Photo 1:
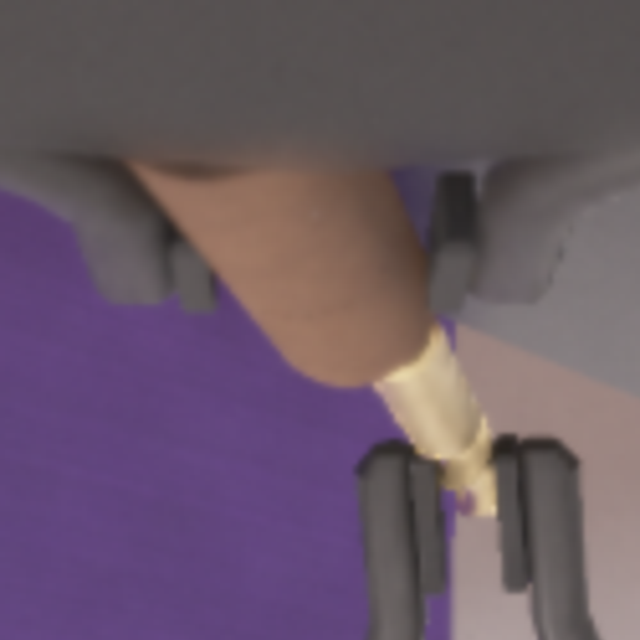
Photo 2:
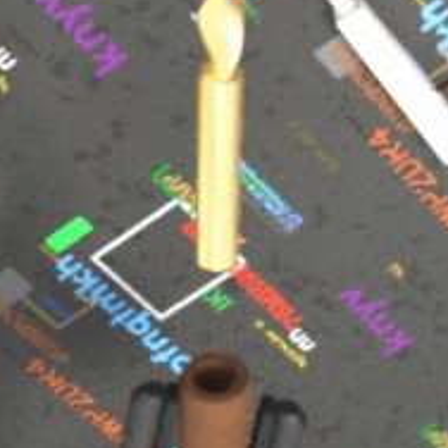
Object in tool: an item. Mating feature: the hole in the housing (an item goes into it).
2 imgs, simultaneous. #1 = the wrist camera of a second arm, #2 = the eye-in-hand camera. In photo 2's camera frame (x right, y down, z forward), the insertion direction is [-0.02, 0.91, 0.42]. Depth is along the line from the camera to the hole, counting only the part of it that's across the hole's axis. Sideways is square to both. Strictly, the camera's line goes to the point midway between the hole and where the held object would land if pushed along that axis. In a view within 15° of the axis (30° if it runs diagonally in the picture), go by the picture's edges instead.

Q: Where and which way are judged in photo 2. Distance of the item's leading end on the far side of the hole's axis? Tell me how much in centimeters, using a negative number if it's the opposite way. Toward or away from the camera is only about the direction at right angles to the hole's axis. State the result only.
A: 0.26

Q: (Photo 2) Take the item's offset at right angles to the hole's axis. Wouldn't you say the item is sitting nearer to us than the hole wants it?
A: No
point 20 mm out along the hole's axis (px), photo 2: [216, 275]
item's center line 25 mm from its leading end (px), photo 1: [433, 402]
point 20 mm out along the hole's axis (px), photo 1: [392, 367]
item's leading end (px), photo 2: [216, 259]
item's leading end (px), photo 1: [395, 334]
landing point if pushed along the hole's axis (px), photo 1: [353, 262]
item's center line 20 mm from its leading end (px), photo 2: [218, 148]
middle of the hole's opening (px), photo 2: [214, 376]
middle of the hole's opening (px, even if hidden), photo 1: [352, 301]
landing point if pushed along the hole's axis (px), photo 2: [214, 364]
